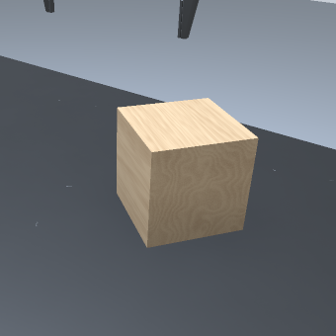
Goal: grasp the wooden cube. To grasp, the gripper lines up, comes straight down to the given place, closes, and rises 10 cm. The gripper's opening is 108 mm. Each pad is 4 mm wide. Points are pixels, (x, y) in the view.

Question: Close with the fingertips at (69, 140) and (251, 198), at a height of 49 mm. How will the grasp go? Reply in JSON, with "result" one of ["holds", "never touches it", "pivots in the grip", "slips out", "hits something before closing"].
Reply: {"result": "slips out"}
